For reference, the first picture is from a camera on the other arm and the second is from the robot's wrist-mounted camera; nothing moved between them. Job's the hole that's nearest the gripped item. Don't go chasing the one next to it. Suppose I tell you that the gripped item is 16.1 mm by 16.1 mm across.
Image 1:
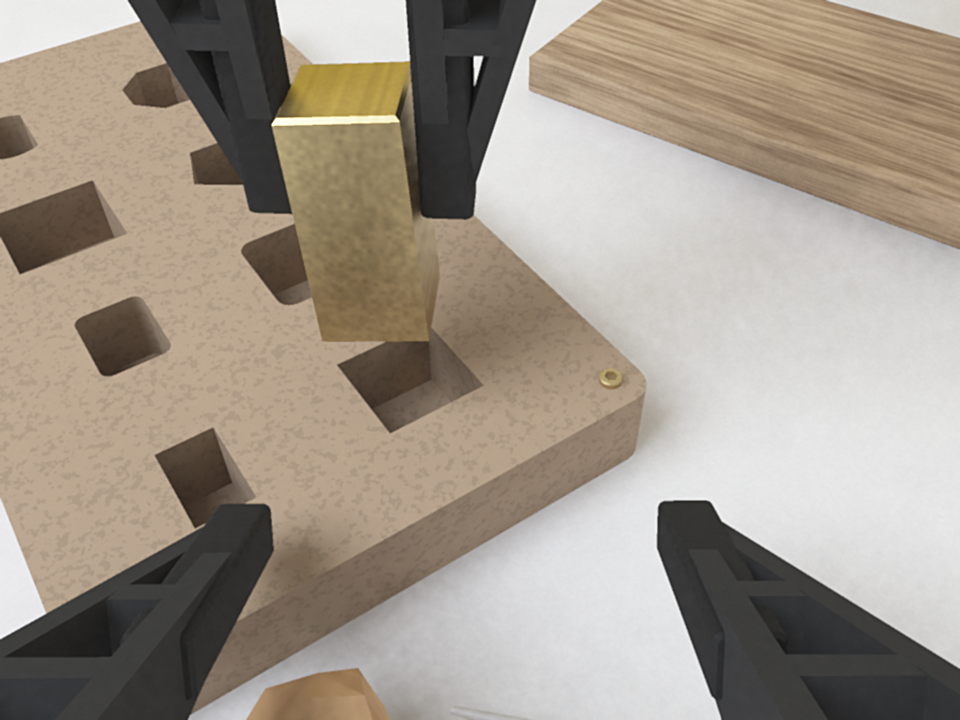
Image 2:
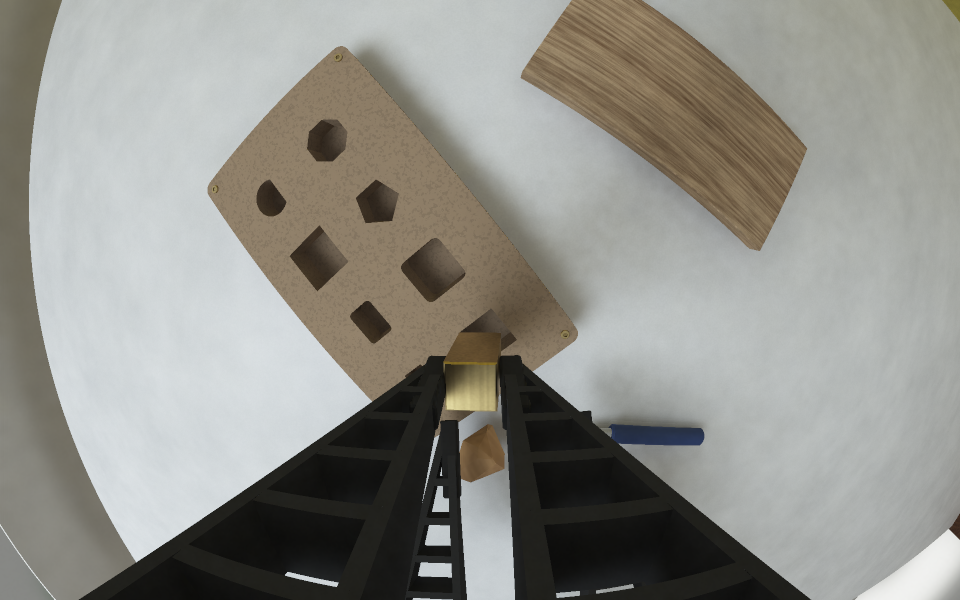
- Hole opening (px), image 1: [409, 375]
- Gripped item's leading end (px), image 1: [383, 309]
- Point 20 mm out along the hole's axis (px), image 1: [400, 287]
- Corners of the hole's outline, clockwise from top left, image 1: [336, 364], [427, 322], [484, 385], [390, 433]
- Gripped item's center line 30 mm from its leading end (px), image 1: [354, 137]
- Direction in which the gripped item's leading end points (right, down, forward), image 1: [0.07, 0.74, 0.67]
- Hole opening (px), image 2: [487, 336]
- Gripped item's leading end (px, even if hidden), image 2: [480, 352]
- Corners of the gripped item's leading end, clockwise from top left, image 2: [461, 333], [499, 333], [499, 370], [461, 369]
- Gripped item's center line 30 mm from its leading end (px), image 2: [472, 379]
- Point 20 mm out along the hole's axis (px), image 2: [487, 353]
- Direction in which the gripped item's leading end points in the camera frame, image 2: [0.08, -0.16, 0.98]
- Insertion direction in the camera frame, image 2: [0.02, -0.24, 0.97]
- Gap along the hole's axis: 15.9 mm
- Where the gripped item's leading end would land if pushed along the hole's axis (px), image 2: [481, 338]
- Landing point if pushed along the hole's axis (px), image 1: [391, 378]

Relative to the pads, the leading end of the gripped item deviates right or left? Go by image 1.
Right

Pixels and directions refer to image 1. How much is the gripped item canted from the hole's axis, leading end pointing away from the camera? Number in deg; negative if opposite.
-5.2

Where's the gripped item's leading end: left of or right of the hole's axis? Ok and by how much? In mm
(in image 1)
Left, 3.0 mm

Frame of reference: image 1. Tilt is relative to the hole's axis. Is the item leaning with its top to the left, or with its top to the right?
Top to the left
